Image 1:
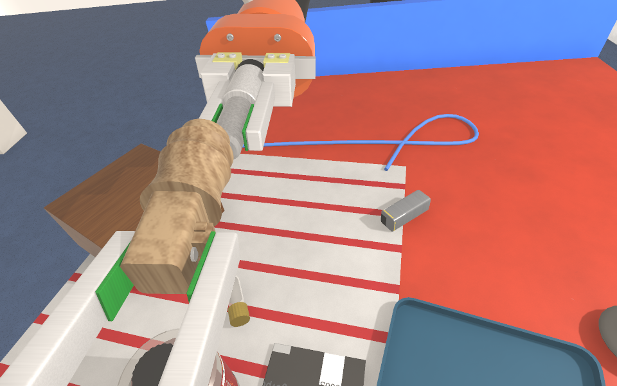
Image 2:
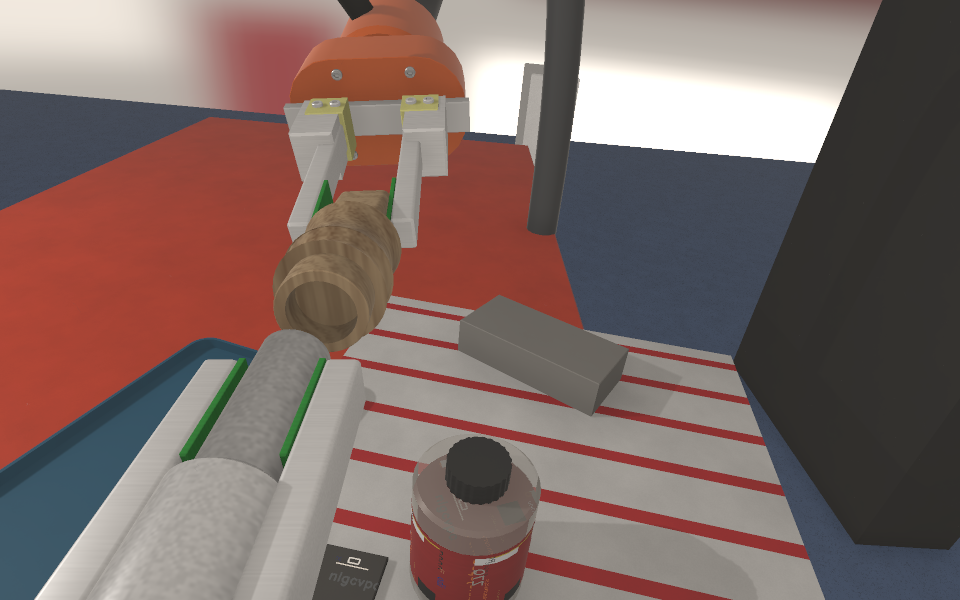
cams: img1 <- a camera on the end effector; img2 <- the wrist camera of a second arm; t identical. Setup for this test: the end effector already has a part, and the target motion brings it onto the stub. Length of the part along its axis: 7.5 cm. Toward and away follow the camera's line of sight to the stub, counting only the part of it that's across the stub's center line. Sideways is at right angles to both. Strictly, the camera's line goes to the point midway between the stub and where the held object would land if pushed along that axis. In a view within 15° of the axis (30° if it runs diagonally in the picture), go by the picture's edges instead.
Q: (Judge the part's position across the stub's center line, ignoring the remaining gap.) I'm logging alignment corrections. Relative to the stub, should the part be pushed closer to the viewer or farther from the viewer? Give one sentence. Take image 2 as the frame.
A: It should be pushed farther from the viewer.
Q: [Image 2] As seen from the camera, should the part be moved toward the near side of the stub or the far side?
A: far
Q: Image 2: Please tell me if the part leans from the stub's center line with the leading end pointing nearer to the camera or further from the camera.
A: Nearer
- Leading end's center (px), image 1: (205, 138)
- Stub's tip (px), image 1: (223, 149)
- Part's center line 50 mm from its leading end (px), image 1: (177, 220)
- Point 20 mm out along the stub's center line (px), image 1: (213, 174)
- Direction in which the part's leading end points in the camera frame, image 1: [0.01, -0.74, 0.68]
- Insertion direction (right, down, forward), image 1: [0.04, -0.68, 0.73]
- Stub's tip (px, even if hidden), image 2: (298, 352)
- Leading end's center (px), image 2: (321, 313)
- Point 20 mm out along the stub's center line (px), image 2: (319, 309)
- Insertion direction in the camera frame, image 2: [0.00, 0.53, -0.85]
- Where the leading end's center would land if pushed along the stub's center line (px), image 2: (317, 322)
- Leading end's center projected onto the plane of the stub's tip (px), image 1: (207, 134)
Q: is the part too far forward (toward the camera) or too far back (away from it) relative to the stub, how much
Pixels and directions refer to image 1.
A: too far forward, 5 mm
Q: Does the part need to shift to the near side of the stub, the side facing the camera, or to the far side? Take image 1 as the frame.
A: far
